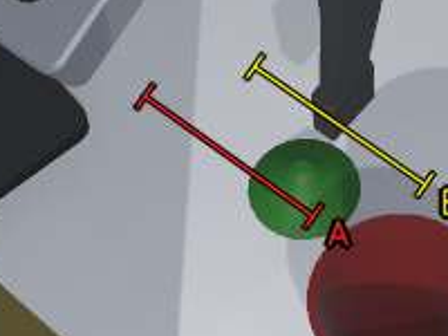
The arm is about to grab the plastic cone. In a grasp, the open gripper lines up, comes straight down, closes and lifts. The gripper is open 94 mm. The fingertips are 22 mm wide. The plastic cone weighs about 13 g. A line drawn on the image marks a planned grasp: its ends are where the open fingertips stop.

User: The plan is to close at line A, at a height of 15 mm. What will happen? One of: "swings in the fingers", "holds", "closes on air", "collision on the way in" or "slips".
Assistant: slips
